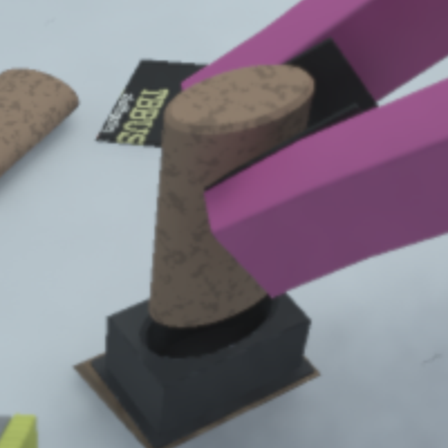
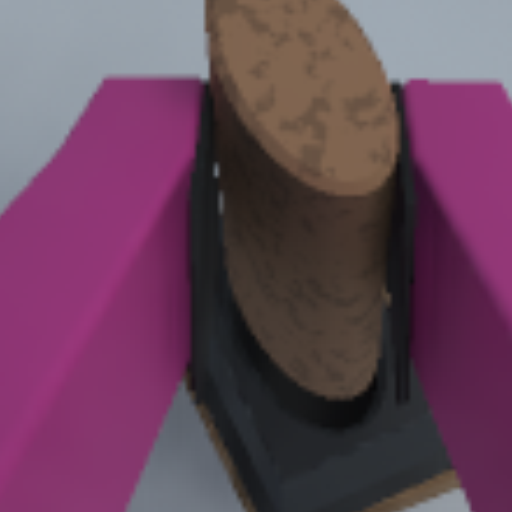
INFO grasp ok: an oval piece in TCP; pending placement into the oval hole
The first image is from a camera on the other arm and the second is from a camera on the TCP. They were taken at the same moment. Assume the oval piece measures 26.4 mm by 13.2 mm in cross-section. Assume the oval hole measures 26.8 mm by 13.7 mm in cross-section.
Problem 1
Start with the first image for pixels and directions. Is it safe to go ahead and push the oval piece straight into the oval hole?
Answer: Yes. It's lined up and straight, so guide it straight in.

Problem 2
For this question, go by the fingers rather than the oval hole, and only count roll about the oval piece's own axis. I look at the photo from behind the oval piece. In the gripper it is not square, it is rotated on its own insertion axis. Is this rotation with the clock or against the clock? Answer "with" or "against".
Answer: against

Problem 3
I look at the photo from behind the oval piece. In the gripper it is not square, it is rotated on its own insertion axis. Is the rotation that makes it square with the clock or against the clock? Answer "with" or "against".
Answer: with

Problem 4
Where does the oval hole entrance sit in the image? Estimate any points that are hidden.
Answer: x=210, y=316

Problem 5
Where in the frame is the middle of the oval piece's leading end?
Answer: x=214, y=293

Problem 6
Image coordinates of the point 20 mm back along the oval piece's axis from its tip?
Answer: x=225, y=212

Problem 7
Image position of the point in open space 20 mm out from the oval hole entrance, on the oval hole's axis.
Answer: x=221, y=239

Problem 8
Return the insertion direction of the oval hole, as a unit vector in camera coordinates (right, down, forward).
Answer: [-0.12, 0.66, 0.74]

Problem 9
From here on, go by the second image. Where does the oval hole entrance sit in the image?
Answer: x=299, y=320

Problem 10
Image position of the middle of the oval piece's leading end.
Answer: x=300, y=296

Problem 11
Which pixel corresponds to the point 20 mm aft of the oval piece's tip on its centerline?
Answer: x=300, y=206

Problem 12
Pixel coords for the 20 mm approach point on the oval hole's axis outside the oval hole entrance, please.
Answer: x=300, y=236

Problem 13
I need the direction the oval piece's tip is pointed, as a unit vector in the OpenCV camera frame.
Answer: [-0.04, 0.47, 0.88]

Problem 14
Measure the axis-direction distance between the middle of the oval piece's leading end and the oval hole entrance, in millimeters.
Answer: 6.4 mm

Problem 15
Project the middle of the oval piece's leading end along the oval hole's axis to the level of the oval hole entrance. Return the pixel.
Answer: x=300, y=321

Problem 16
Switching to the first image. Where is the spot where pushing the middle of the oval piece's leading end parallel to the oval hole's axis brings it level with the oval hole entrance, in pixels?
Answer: x=210, y=316
